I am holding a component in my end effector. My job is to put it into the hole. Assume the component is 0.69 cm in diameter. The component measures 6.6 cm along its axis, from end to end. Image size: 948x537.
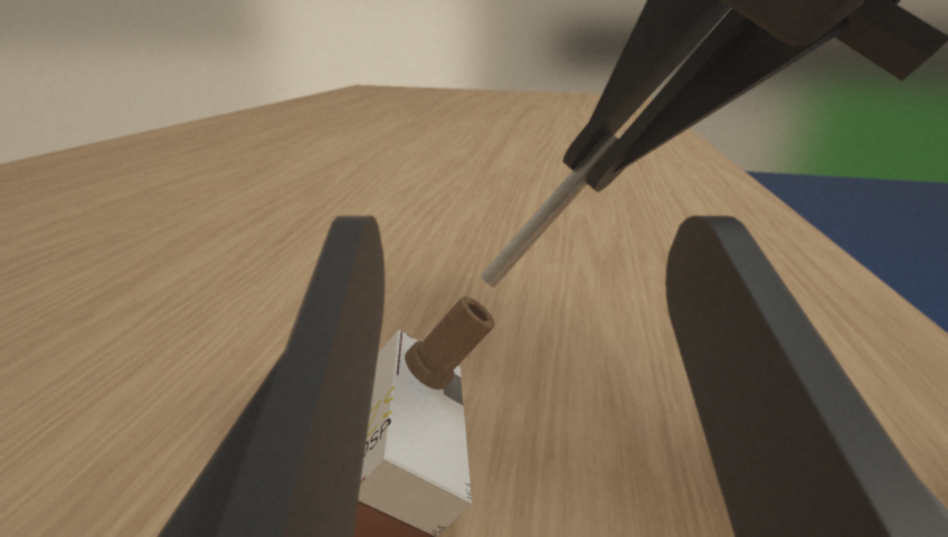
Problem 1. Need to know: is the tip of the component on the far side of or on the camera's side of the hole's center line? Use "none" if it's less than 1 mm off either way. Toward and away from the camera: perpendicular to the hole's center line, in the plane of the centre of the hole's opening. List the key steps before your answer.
Tip at (487, 280), hole at (478, 311)
Gap along the axis ≈ 9.5 mm
Pushed straight in, it lands at (471, 299)
Its miss has a component of 4.5 px away from the camera
Scale that way ≈ 0.92 px/mm
Offset = 4.5 / 0.92 = 4.9 mm
So: Far side
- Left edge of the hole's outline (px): (469, 302)
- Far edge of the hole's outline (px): (481, 307)
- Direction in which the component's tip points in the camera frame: [-0.63, 0.72, 0.29]
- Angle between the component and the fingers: 0°
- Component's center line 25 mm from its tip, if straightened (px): (533, 230)
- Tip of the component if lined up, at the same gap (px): (495, 292)
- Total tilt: 0°
